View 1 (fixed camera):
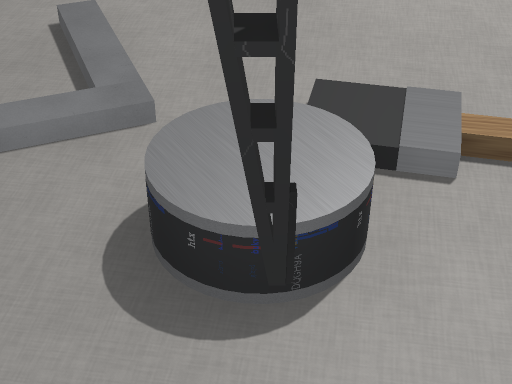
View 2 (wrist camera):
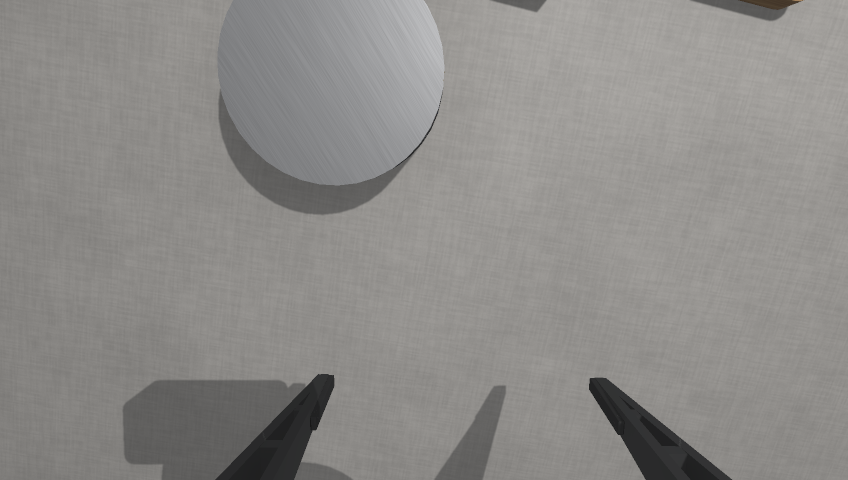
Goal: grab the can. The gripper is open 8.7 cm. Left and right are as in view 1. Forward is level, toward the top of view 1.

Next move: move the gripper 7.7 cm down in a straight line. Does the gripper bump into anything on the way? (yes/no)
yes
